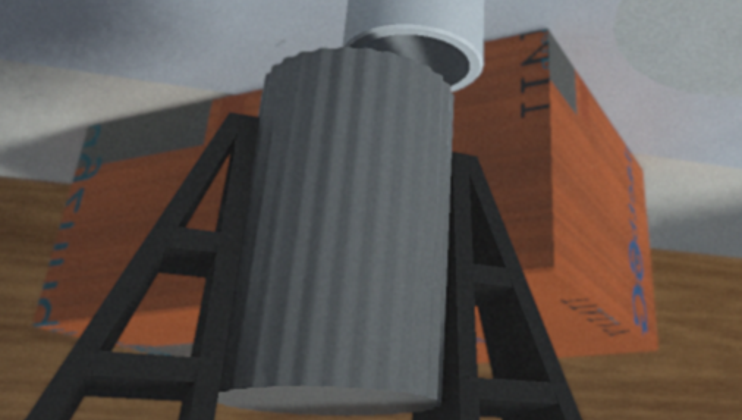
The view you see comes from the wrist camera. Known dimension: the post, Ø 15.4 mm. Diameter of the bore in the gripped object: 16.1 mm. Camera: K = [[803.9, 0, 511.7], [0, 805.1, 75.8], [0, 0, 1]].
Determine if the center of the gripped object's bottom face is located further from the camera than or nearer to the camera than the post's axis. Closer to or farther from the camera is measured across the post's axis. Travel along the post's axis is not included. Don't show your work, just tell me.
Further
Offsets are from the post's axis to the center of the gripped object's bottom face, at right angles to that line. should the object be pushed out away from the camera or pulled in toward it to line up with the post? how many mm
pulled in toward the camera, 2 mm
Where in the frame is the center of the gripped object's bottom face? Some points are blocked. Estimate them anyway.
(360, 95)
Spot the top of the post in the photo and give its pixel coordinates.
(412, 64)
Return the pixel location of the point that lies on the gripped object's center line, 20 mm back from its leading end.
(341, 278)
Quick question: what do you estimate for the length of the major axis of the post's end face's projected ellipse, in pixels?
141
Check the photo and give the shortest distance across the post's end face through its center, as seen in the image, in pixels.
70
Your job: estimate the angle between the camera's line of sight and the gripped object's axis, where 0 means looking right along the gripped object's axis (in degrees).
63
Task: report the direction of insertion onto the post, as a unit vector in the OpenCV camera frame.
[0.00, -0.87, 0.49]
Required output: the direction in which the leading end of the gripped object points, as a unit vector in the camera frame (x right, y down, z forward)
[0.00, -0.87, 0.49]
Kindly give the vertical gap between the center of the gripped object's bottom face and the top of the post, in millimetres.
3
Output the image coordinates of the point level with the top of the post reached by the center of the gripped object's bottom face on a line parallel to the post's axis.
(362, 70)
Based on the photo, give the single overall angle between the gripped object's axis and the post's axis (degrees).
0
